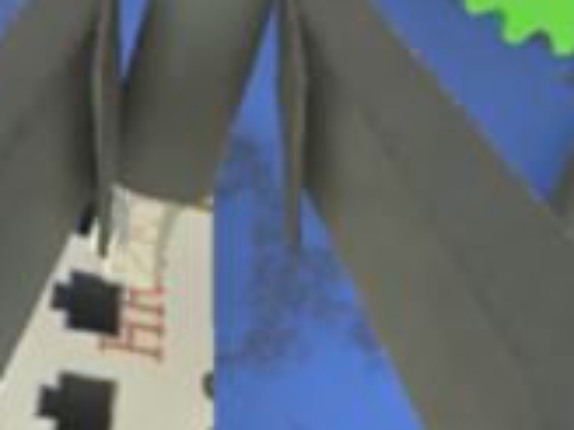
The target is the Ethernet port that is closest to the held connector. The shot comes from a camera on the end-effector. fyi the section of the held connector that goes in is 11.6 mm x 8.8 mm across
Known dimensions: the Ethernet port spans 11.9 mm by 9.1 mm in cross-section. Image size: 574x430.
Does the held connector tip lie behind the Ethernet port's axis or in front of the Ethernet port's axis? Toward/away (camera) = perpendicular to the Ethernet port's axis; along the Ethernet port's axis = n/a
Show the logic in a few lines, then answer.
Tip at [129, 261], Ethernet port at [95, 303]
Gap along the axis ≈ 11.0 mm
Pushed straight in, it lands at [110, 324]
Its miss has a component of 16.1 px toward the viewer
Scale that way ≈ 4.72 px/mm
Offset = 16.1 / 4.72 = 3.4 mm
=> in front
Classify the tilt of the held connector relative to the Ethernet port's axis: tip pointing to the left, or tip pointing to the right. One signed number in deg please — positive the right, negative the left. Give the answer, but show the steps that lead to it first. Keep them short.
Tip at [129, 261]
30 mm back along its center line: [189, 66]
If it were straight, that would be at [185, 71]
The difference has a component of 2.2 px to the right
At about 8.08 px/mm, that's 2.2 / 8.08 = 0.3 mm
Its back end leans asin(0.3 / 30) = 1° that way, so its tip points to the left
=> -1
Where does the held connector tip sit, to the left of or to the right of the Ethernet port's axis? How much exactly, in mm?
right, 2.9 mm
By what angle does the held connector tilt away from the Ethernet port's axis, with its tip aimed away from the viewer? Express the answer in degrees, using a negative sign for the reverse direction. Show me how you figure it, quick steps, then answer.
If it were straight, the held connector would be seen about 53° from end-on
It's seen about 56° from end-on
Its back end leans 56 - 53 = 3° away from the viewer, so its tip points toward the viewer
=> -3
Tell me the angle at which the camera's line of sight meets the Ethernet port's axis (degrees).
51°
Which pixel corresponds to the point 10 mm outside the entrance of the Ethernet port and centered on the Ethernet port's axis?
[111, 246]
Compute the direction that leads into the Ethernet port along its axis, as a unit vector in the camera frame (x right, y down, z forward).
[-0.26, 0.86, 0.44]
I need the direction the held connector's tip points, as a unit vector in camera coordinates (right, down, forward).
[-0.28, 0.88, 0.39]
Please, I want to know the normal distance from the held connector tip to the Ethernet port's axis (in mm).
4.4 mm
